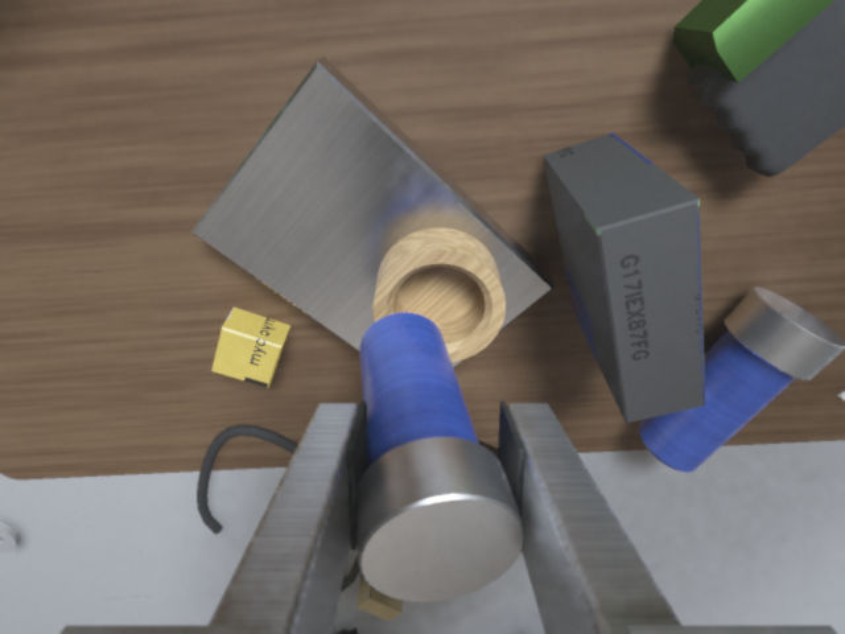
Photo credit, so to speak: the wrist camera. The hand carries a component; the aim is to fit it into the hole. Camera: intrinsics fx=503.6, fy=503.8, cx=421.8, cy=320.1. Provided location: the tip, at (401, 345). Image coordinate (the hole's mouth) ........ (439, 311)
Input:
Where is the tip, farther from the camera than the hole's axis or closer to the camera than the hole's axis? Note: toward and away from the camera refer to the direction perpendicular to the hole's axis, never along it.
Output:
farther
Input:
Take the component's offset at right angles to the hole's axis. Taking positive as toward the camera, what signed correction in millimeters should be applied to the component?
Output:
+9.6 mm
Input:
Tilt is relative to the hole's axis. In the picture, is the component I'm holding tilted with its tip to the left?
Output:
Yes
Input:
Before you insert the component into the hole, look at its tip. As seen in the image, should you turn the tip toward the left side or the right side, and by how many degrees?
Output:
The right side, 9 degrees
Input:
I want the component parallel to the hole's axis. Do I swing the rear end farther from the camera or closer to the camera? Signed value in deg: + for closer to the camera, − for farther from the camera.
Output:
-2
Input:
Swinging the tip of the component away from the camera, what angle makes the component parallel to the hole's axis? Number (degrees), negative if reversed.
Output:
-2
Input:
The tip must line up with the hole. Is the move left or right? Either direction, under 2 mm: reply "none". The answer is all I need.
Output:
right
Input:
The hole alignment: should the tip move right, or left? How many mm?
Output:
11.2 mm right
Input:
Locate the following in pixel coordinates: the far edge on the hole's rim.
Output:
(438, 348)
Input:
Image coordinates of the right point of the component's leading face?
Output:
(436, 342)
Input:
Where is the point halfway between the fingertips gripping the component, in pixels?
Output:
(432, 443)
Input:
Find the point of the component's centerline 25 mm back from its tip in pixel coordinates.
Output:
(412, 399)
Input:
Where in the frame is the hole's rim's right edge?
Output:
(485, 311)
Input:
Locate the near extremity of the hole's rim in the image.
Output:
(440, 270)
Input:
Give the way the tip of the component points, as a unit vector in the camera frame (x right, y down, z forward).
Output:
[-0.15, -0.52, 0.84]
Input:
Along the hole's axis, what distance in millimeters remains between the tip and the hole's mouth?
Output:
4.1 mm
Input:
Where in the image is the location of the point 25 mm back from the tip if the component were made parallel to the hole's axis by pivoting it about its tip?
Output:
(398, 402)
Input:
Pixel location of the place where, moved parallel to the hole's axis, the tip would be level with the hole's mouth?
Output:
(401, 337)
